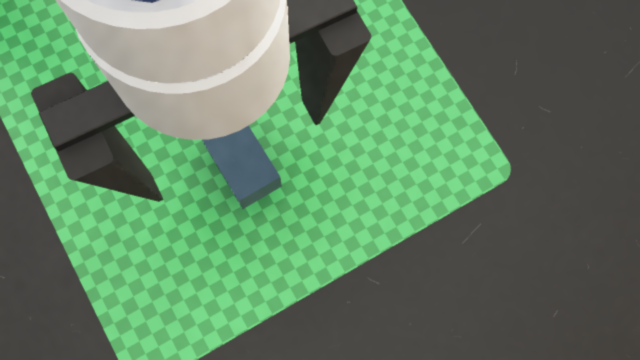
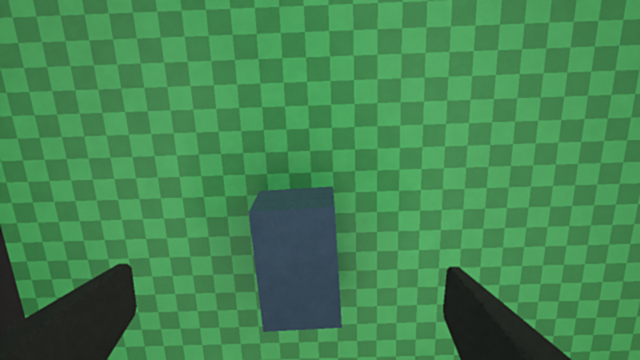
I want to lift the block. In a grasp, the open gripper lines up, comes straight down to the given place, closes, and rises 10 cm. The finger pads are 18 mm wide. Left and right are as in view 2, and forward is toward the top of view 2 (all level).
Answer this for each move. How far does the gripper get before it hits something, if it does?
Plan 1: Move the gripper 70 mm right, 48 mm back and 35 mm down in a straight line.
About 49 mm
